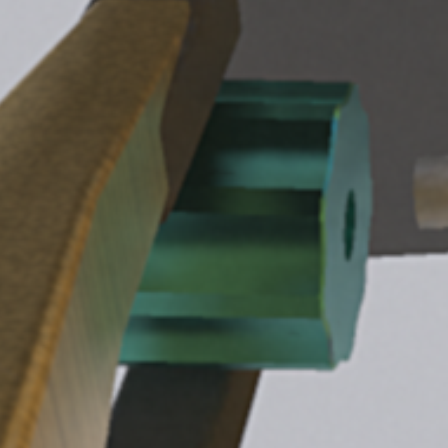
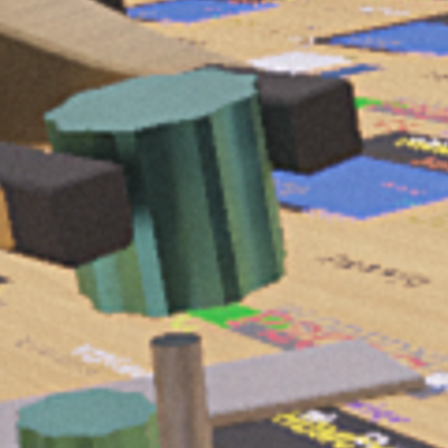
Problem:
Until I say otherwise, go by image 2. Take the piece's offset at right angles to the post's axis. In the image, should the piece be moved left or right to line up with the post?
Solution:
Left
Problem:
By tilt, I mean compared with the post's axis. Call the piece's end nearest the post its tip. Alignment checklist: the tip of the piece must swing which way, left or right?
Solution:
left
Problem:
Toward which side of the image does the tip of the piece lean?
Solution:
Right
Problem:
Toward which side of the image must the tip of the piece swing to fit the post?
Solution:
Left
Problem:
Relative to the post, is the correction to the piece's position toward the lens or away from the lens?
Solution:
Toward the lens
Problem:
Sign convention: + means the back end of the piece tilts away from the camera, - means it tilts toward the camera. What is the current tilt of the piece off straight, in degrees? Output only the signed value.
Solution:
-3
